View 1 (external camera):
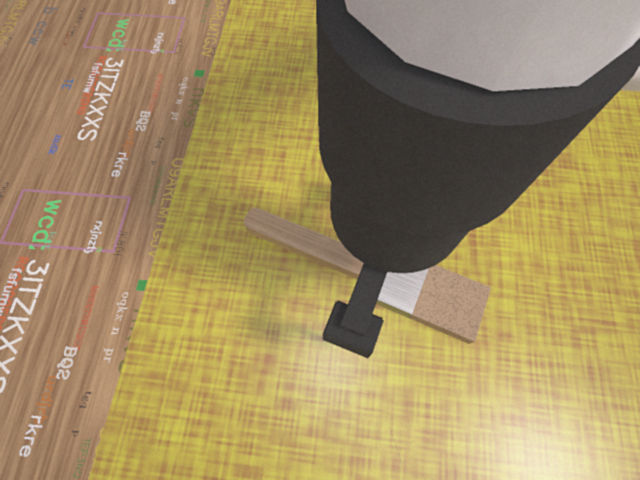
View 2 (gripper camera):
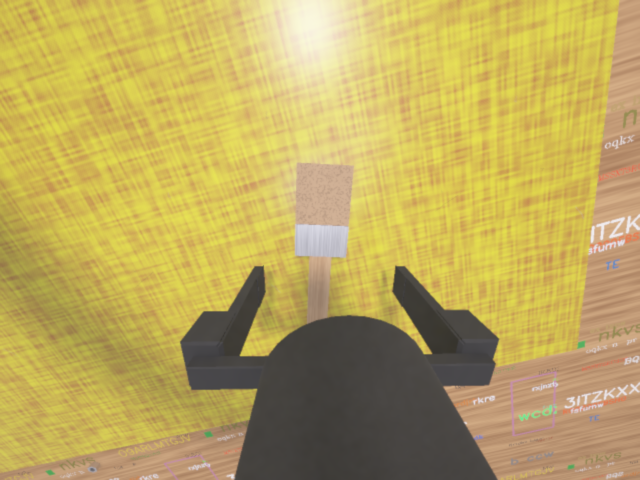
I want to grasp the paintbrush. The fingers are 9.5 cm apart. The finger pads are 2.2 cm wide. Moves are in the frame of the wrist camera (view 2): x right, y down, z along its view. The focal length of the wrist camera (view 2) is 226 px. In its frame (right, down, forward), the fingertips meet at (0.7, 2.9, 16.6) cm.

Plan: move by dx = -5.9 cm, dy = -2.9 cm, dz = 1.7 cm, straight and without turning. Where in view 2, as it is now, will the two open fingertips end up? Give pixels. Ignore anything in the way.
(197, 239) and (315, 240)

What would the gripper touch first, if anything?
The paintbrush

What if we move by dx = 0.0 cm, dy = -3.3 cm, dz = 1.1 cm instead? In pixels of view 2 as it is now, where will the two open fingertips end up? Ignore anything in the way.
(268, 234) and (389, 234)

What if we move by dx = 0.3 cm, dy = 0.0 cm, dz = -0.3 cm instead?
(267, 279) and (398, 279)

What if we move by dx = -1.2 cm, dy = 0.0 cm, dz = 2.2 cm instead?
(257, 274) and (371, 274)

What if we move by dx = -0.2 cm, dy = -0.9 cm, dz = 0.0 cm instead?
(262, 266) and (391, 266)
